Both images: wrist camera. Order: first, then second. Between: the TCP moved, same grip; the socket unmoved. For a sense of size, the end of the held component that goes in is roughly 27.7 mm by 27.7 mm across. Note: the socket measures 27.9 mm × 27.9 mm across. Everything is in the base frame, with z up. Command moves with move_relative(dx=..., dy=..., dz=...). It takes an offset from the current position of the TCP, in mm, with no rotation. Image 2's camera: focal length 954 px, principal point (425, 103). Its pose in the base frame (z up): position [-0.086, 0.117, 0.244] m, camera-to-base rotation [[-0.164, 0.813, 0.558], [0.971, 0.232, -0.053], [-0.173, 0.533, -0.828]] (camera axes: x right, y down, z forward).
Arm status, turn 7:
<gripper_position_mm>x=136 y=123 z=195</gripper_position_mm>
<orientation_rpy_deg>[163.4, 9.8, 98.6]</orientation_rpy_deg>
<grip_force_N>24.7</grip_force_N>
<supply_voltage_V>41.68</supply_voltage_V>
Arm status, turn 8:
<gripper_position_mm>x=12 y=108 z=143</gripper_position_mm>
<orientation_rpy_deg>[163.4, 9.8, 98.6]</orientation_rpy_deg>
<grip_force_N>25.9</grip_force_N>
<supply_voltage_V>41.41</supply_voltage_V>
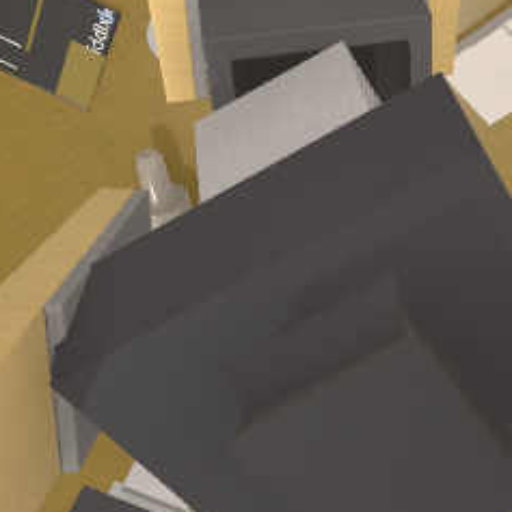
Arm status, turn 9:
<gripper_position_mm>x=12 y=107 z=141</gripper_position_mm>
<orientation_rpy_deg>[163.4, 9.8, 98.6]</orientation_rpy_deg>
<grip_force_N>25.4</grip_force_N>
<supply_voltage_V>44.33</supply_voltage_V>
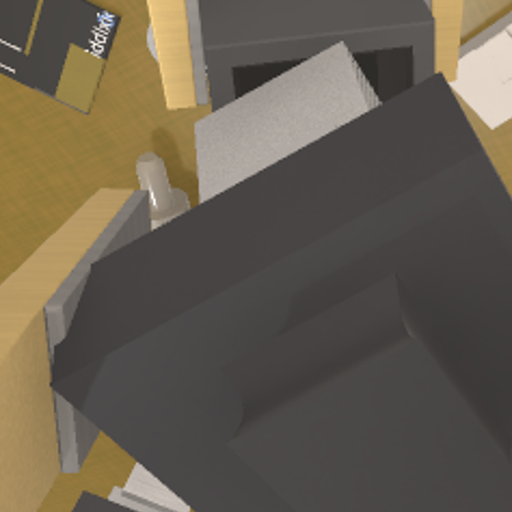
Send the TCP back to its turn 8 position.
move_relative(dx=0, dy=1, dz=2)
